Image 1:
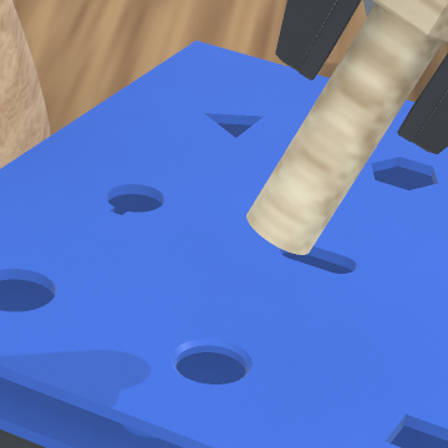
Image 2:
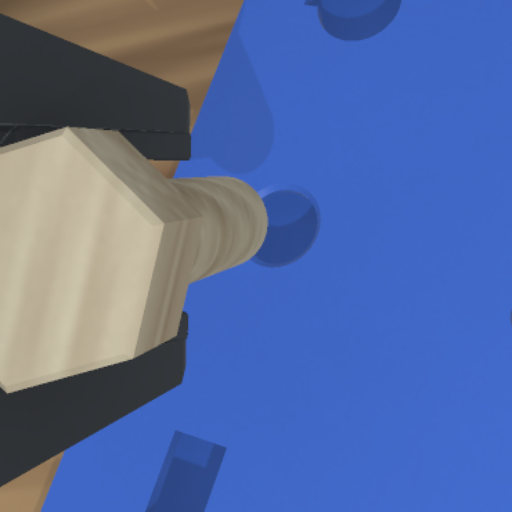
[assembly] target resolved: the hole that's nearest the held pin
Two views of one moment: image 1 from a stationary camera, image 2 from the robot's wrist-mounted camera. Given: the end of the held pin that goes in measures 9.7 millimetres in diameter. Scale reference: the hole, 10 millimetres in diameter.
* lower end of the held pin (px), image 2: (222, 221)
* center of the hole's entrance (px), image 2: (278, 224)
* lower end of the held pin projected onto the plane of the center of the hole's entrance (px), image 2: (293, 277)

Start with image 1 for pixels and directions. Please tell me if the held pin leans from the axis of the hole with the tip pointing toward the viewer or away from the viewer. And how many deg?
toward, 6.6 degrees

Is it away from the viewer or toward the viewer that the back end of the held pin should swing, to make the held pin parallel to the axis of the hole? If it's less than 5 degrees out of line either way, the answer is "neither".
toward
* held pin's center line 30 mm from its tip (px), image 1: (396, 42)
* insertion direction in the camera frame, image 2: [0.30, 0.36, 0.88]
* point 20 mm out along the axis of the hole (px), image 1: (222, 235)
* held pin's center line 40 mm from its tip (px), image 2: (59, 256)
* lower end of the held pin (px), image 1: (278, 232)

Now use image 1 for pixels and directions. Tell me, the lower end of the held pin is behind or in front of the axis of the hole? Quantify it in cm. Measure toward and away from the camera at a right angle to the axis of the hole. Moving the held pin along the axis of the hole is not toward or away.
behind, 0.15 cm

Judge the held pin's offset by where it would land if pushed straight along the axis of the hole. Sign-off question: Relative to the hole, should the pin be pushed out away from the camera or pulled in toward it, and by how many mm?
In toward the camera, 1.5 mm
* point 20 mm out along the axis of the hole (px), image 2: (209, 164)

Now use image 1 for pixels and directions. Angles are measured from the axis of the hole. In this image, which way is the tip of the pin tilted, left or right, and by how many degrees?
Left, 24.3 degrees
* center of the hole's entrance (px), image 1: (211, 361)
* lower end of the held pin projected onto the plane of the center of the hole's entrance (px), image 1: (264, 360)

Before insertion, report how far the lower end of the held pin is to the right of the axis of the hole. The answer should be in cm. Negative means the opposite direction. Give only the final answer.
0.73

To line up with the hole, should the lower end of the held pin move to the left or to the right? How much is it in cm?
left, 0.73 cm

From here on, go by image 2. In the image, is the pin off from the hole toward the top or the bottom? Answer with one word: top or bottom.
bottom
